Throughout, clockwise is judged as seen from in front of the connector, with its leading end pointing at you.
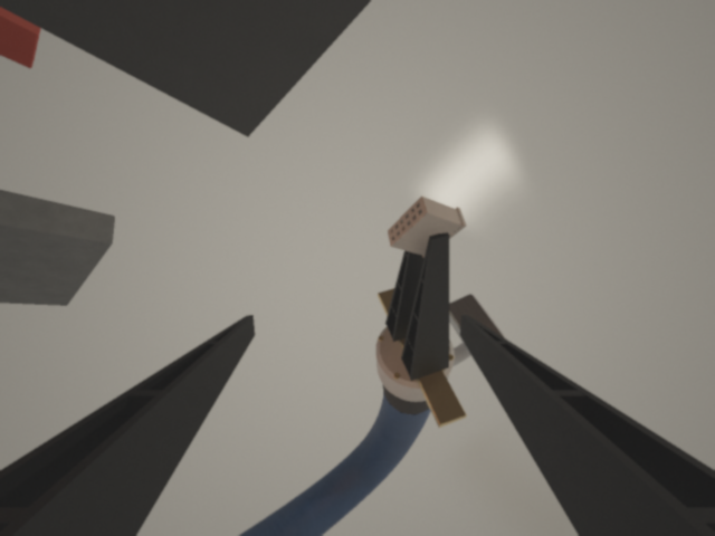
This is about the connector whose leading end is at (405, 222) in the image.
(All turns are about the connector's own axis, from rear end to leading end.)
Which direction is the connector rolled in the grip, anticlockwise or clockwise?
clockwise
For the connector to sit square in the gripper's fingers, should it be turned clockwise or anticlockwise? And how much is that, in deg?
anticlockwise, 17°
